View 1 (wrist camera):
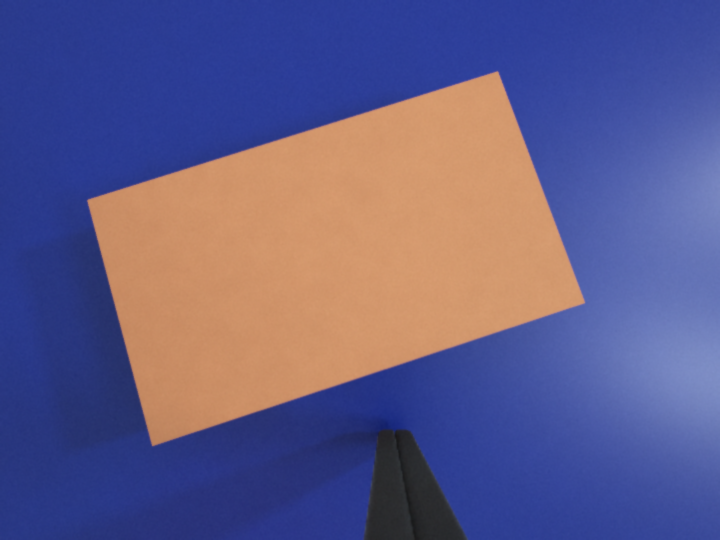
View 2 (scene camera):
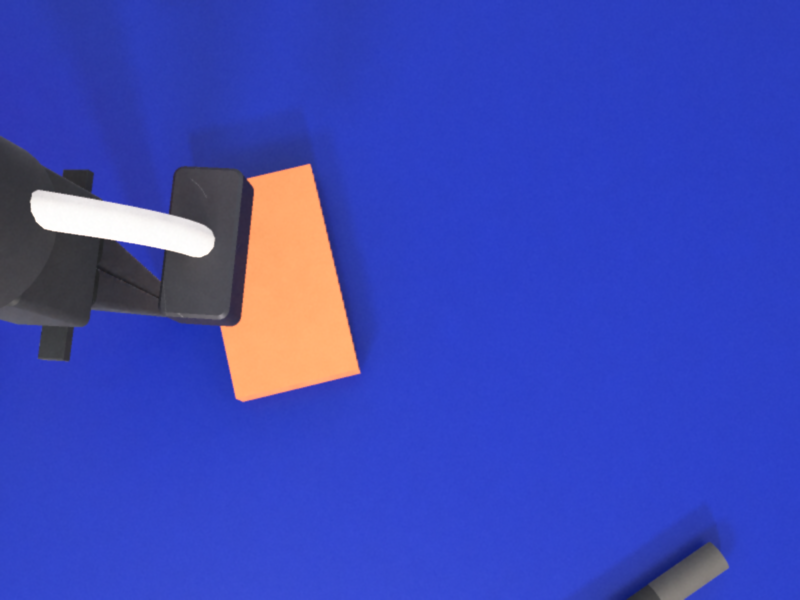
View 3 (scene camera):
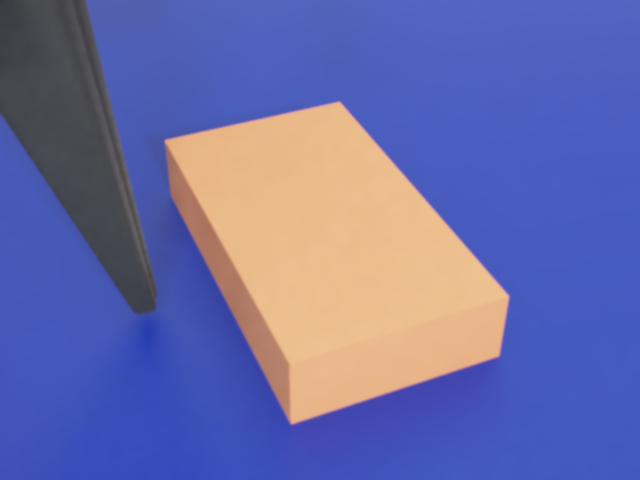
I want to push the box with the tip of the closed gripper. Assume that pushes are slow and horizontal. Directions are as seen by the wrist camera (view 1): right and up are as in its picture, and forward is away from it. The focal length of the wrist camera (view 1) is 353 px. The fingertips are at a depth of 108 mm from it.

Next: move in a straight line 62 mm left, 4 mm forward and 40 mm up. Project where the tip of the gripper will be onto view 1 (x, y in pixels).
(195, 304)

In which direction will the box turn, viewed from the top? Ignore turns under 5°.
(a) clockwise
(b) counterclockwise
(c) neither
a
